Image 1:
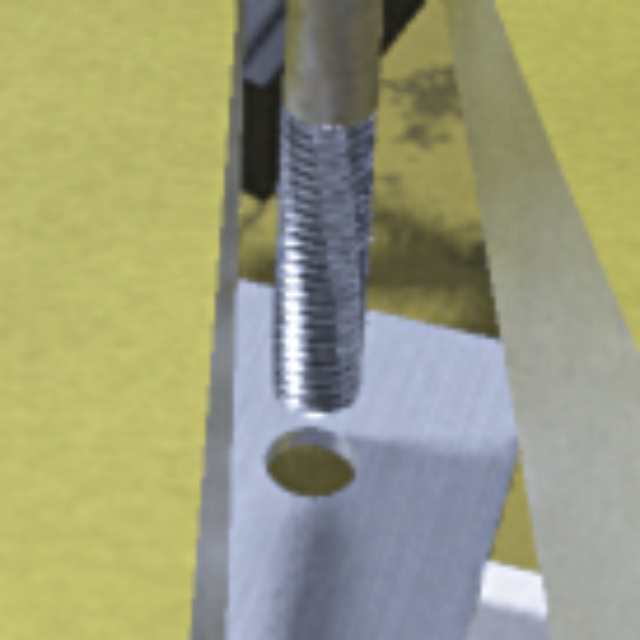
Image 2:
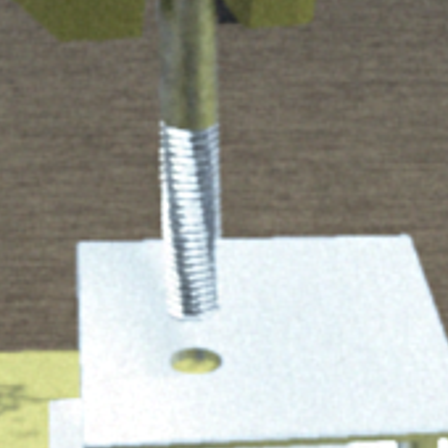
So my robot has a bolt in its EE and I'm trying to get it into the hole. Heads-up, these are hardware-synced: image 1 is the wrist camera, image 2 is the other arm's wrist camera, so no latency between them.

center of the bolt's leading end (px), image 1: (315, 386)
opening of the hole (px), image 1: (311, 461)
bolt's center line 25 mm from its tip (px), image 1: (332, 65)
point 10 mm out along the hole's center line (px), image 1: (317, 343)
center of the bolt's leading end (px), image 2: (194, 311)
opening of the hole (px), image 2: (195, 361)
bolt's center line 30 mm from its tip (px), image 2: (187, 48)
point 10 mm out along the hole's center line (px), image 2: (193, 282)
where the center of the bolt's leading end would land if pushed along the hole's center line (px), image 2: (195, 360)
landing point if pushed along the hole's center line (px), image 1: (311, 462)

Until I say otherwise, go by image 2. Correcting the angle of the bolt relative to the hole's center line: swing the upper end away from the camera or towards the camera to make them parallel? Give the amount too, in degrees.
0 degrees
